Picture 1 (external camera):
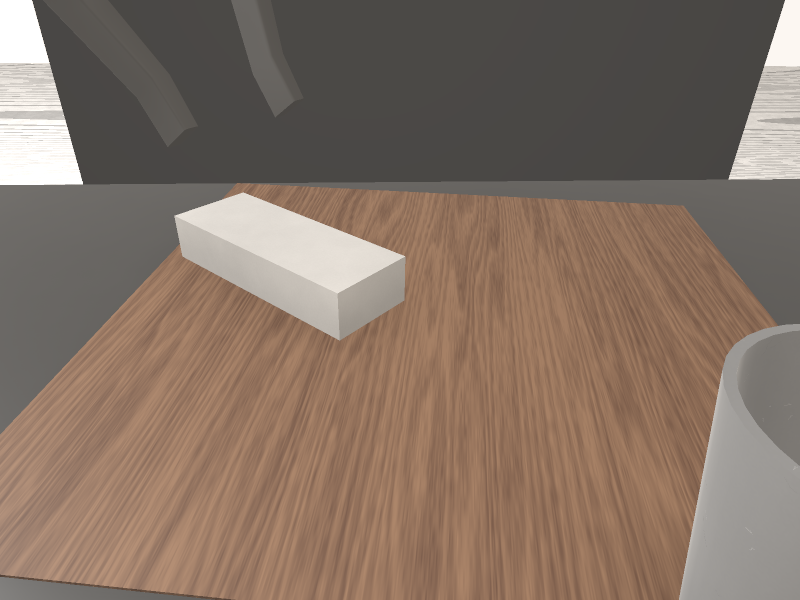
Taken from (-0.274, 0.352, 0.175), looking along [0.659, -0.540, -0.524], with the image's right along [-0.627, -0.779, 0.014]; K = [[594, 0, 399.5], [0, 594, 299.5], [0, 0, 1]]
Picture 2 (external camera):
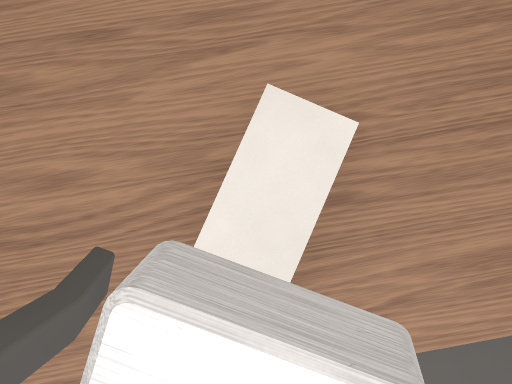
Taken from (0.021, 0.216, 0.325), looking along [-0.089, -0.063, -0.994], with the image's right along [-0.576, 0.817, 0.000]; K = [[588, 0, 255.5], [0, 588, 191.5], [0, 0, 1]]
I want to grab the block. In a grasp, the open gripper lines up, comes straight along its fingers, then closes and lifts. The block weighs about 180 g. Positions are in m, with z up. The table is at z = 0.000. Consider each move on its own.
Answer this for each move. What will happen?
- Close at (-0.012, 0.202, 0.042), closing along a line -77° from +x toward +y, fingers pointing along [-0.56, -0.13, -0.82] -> The fingers miss it, and close on air.
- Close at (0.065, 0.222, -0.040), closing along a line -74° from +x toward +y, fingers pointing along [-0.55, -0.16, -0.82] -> A finger hits the table on the way in.
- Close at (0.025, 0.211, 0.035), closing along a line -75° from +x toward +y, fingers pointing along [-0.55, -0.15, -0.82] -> The fingers miss it, and close on air.
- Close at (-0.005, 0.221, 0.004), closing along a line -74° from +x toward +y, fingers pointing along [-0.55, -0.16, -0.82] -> A finger hits the block on the way in.
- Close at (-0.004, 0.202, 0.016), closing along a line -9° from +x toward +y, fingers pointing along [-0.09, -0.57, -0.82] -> A finger hits the block on the way in.
